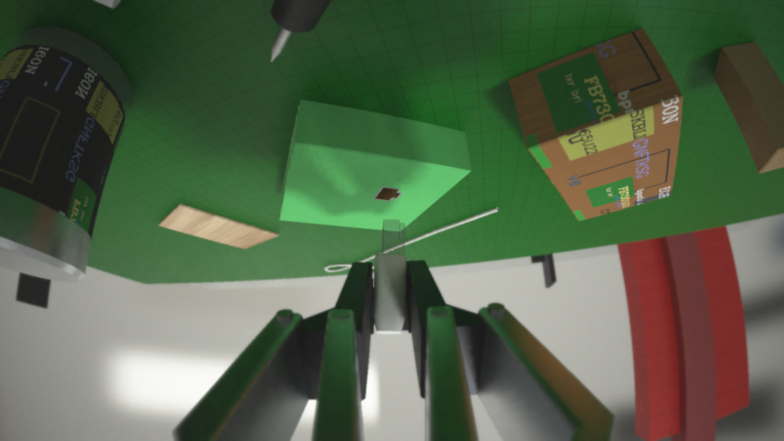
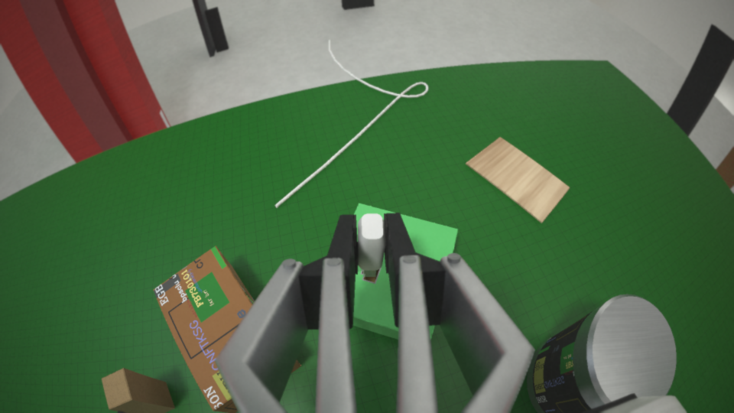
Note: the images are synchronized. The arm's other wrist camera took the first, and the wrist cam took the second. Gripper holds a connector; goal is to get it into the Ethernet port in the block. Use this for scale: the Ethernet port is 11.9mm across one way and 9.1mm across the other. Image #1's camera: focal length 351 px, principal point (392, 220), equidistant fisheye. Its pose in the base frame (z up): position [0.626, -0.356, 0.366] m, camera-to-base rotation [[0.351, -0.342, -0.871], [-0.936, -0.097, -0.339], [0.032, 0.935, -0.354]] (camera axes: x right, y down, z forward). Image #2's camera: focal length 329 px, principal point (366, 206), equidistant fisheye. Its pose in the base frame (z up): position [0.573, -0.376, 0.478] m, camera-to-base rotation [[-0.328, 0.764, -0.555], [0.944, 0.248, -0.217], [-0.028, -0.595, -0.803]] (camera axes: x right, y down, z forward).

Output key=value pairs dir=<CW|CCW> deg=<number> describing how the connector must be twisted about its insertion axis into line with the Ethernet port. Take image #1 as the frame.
dir=CW deg=20.5

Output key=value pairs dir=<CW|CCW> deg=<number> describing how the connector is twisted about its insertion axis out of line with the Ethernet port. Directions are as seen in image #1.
dir=CCW deg=20.5
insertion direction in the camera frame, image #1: [-0.03, -0.93, 0.35]
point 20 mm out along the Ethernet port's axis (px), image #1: (387, 237)
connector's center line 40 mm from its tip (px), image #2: (371, 230)
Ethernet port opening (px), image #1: (386, 194)
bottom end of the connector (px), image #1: (391, 224)
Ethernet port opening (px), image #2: (372, 272)

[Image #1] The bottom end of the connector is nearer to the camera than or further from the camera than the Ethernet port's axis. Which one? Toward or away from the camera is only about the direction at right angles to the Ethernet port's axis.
nearer

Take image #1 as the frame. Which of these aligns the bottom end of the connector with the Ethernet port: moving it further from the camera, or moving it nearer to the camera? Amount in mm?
further, 4.3 mm
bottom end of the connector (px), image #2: (369, 267)
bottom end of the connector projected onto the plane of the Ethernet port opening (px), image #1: (390, 189)
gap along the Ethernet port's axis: 15.9 mm
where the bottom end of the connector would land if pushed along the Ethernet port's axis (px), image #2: (369, 278)
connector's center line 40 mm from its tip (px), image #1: (389, 322)

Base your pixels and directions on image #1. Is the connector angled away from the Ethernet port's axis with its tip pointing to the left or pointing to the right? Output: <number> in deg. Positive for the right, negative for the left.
3.0

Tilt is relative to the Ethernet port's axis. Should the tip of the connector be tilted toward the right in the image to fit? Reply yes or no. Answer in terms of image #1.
no

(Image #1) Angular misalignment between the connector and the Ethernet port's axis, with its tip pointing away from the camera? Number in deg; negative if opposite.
2.4
